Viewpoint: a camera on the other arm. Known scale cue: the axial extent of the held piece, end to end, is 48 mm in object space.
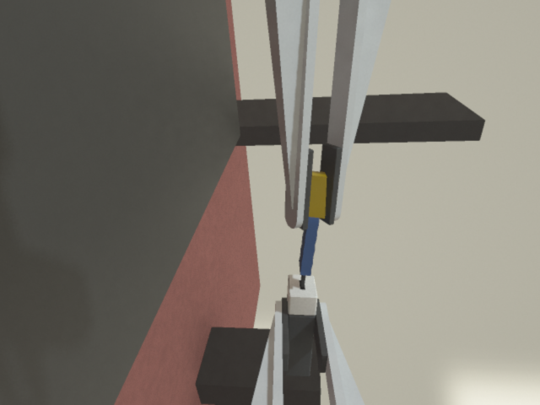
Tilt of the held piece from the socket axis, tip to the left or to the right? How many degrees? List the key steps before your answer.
Tip at (302,284)
30 mm back along its center line: (312,218)
If it were straight, that would be at (307,218)
The difference has a component of 4.6 px to the right
At about 2.59 px/mm, that's 4.6 / 2.59 = 1.8 mm
Its tail end leans asin(1.8 / 30) = 3° that way, so its tip points to the left
Answer: 3 deg left
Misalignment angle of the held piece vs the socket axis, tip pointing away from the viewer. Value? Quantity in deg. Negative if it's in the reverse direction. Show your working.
Tip at (302,284)
30 mm back along its center line: (312,218)
If it were straight, that would be at (307,218)
The difference has a component of 0.9 px away from the viewer
At about 1.0 px/mm, that's 0.9 / 1.0 = 0.9 mm
Its tail end leans asin(0.9 / 30) = 2° that way, so its tip points toward the viewer
Answer: -2
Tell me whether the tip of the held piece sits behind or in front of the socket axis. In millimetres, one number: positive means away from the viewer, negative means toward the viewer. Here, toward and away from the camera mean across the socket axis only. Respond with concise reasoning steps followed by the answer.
Tip at (302,284), socket at (302,284)
Gap along the axis ≈ 0.2 mm
Pushed straight in, it lands at (302,284)
Its miss has a component of 0.1 px away from the viewer
Scale that way ≈ 1.36 px/mm
Offset = 0.1 / 1.36 = 0.1 mm
Answer: 0.1
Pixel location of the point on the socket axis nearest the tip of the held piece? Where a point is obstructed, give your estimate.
(302,284)
